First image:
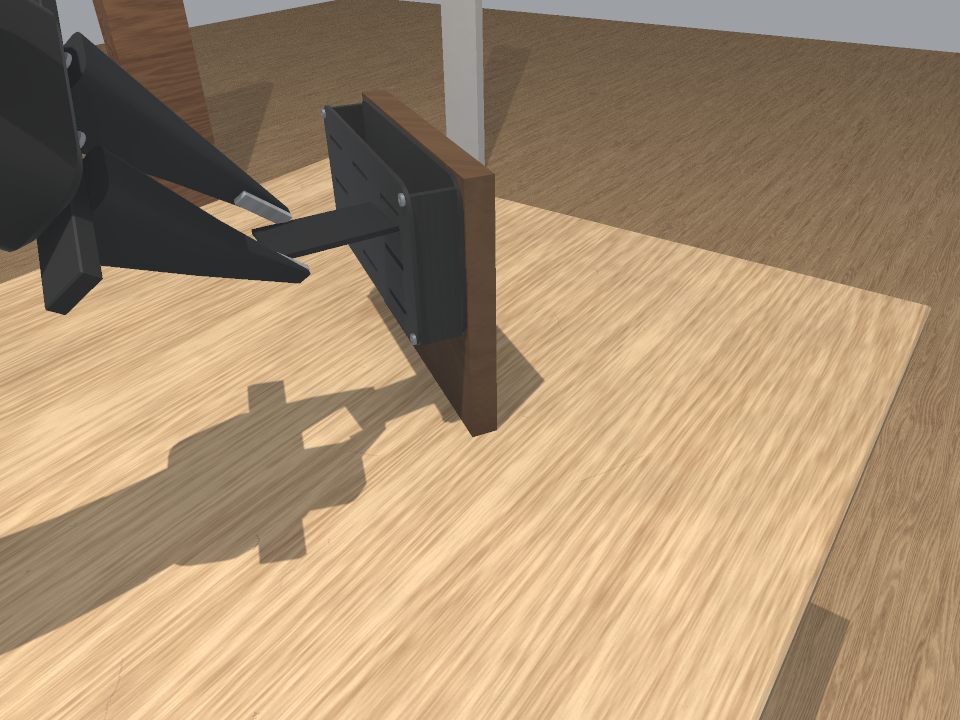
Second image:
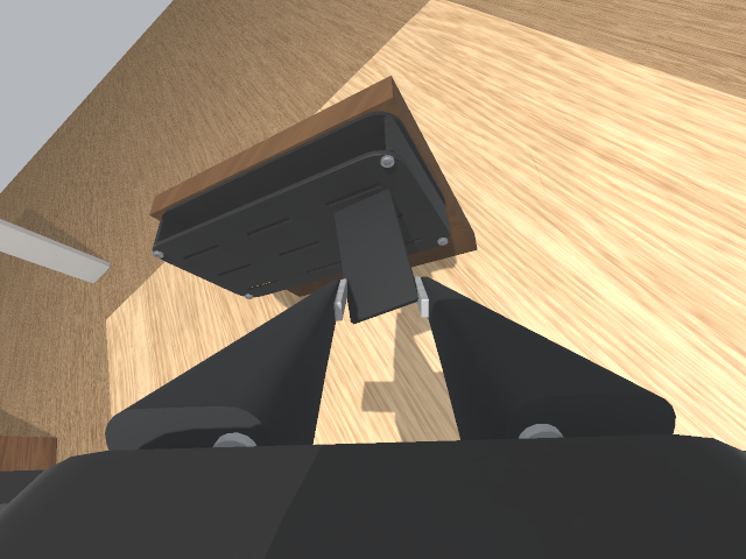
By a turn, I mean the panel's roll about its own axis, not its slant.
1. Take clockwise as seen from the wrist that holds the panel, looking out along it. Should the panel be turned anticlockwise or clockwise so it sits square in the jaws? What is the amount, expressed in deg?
22° clockwise
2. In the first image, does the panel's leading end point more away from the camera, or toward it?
away
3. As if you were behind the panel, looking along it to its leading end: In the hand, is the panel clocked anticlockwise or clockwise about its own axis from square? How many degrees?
22° anticlockwise
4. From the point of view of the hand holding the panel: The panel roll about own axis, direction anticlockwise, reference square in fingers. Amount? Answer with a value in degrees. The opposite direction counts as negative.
22
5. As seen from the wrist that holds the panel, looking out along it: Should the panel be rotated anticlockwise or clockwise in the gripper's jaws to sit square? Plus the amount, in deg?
22° clockwise
